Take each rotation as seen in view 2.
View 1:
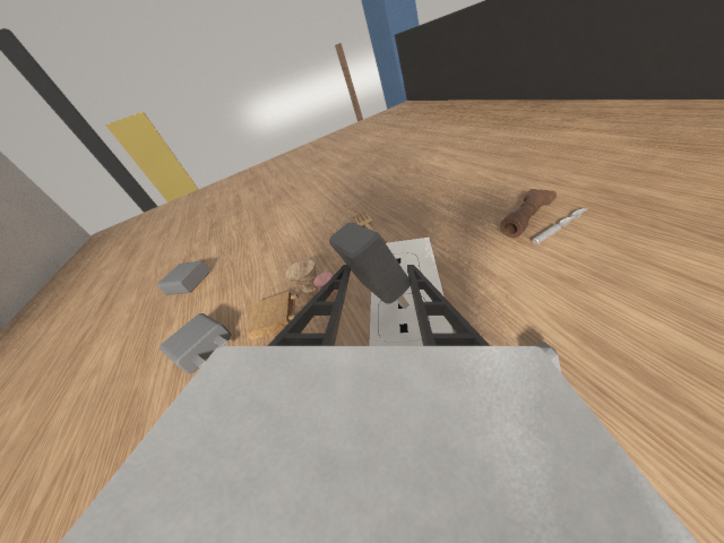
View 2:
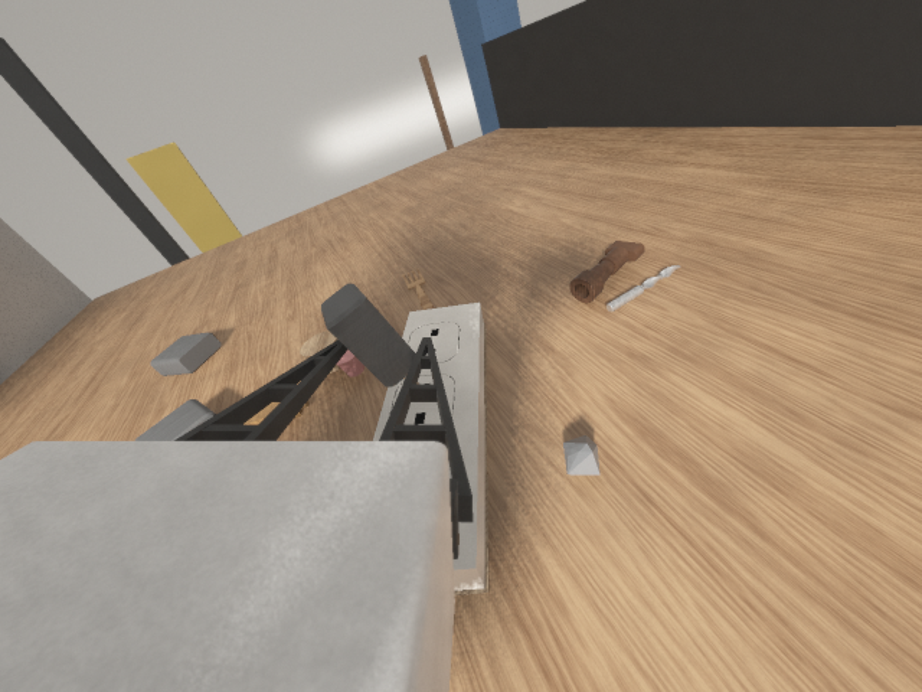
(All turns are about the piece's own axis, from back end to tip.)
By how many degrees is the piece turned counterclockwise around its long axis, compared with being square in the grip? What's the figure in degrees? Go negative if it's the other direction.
+31

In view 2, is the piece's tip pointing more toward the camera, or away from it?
away
